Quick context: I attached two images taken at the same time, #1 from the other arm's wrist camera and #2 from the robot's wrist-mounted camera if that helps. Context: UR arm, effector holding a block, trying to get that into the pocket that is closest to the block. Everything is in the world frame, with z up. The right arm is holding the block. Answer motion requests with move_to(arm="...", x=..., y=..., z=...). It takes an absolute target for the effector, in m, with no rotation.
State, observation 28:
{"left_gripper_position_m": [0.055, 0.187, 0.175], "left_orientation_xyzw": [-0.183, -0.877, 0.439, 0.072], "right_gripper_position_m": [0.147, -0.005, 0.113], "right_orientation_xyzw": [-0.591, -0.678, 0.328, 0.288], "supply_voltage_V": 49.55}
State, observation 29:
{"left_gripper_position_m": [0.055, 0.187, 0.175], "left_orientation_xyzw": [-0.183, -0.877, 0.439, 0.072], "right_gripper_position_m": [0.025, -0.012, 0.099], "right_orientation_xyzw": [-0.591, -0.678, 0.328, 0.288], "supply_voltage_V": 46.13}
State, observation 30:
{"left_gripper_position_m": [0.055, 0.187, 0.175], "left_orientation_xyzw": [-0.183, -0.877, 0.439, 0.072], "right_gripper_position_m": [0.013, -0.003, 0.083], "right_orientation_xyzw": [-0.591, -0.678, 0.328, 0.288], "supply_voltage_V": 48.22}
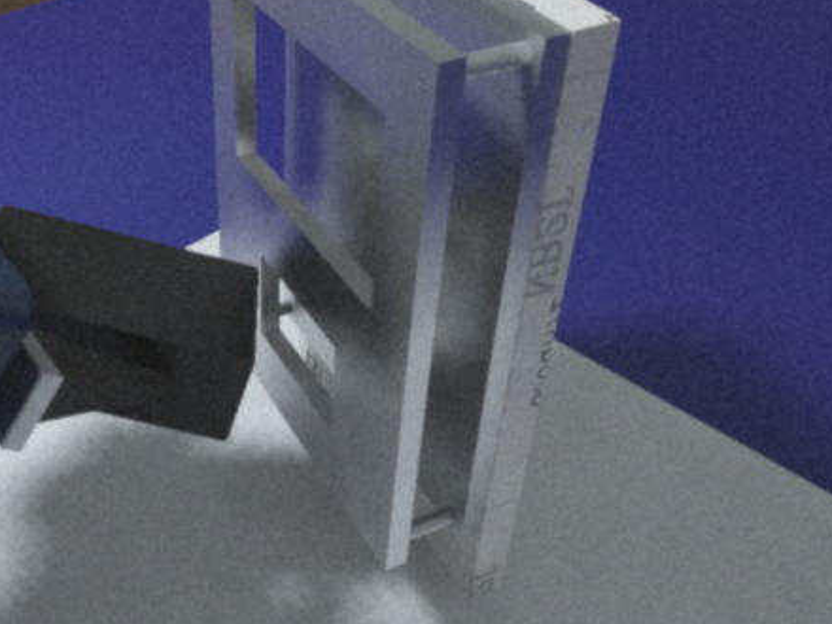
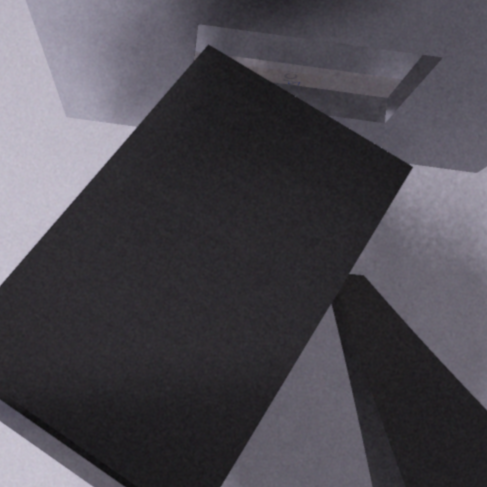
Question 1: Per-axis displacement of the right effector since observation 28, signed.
[-0.134, 0.002, -0.030]
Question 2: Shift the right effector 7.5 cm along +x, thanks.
move_to(arm="right", x=0.088, y=-0.003, z=0.083)
